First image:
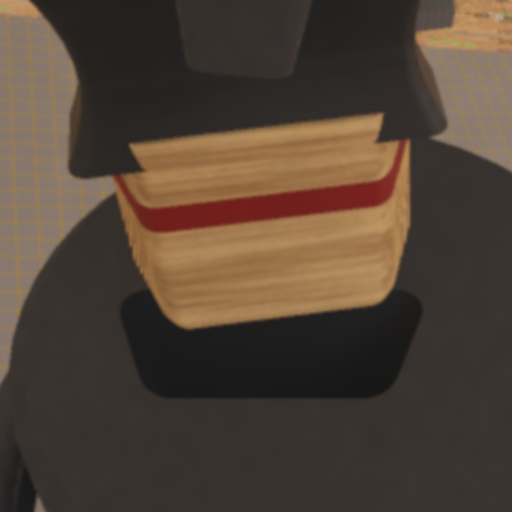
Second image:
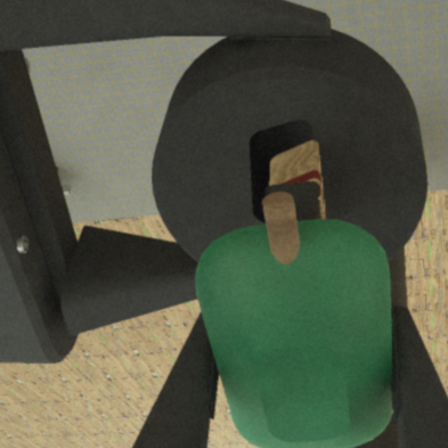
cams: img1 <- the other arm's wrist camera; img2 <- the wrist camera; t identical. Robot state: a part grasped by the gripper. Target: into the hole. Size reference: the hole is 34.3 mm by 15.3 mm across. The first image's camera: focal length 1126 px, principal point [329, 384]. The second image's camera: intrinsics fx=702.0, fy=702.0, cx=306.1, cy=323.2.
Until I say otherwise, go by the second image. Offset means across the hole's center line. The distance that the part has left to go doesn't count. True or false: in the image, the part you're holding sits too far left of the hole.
False
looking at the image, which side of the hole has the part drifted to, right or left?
right
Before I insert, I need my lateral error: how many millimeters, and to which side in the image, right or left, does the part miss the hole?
4.9 mm, right
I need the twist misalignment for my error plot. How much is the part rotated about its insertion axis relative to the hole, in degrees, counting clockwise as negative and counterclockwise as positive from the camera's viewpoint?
7°
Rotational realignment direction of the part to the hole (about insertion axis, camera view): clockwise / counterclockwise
clockwise
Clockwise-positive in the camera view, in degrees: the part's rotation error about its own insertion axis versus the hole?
-7°
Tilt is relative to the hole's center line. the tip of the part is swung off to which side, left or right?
left
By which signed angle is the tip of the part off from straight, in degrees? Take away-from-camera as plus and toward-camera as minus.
+3°
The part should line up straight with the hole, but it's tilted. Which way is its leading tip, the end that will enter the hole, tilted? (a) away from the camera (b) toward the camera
a
